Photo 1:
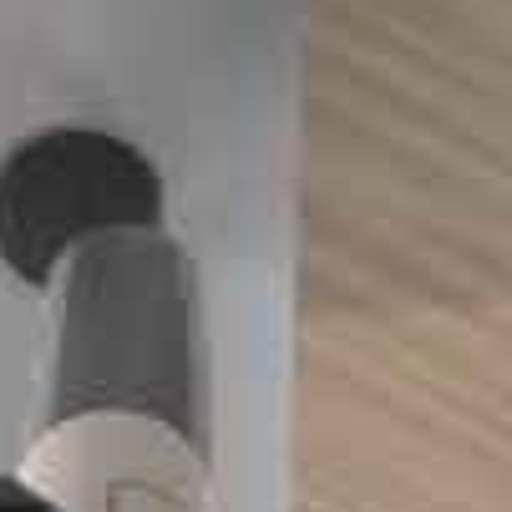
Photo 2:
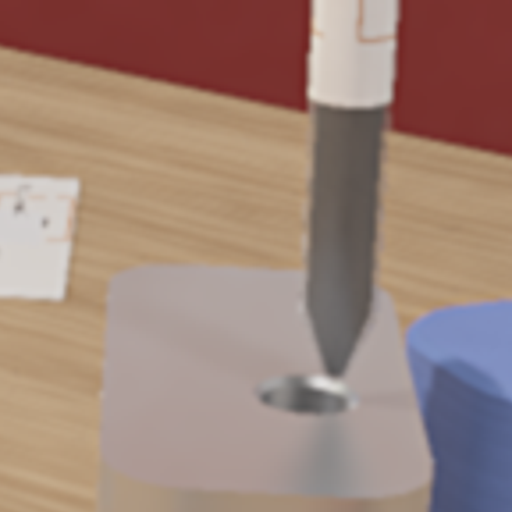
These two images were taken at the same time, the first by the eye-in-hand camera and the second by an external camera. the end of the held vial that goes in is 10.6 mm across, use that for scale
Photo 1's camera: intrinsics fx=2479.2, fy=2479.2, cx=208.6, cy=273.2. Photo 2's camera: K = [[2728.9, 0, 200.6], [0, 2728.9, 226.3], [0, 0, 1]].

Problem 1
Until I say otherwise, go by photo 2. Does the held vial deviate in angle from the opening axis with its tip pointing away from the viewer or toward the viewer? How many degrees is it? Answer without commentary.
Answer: 1° toward

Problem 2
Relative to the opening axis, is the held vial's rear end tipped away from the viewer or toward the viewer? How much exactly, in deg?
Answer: 1° away

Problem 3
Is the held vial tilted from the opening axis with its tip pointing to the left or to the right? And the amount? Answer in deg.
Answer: 2° right

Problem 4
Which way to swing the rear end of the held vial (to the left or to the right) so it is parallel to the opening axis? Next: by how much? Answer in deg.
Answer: 2° right

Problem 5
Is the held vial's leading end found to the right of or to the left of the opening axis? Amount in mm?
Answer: 3.7 mm right

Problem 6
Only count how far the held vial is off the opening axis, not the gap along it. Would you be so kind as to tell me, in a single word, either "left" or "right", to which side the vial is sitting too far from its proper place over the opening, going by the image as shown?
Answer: right

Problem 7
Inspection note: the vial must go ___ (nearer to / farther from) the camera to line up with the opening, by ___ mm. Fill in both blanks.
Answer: Farther from, 1.0 mm
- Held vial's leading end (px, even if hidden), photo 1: (129, 251)
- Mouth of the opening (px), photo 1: (78, 219)
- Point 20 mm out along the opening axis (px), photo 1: (73, 331)
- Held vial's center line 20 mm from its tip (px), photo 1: (122, 361)
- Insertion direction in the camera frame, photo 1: [-0.03, -0.37, 0.93]
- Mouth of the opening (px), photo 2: (306, 394)
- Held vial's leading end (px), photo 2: (334, 380)
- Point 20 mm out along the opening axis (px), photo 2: (317, 257)
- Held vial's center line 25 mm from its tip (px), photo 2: (344, 204)
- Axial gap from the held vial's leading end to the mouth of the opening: 2.9 mm
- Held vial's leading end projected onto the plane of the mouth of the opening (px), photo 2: (333, 399)
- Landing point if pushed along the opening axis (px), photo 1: (129, 236)

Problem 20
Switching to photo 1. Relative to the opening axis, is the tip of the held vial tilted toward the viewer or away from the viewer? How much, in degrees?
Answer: 1° away

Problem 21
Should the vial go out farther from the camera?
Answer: No

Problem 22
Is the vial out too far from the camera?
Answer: Yes
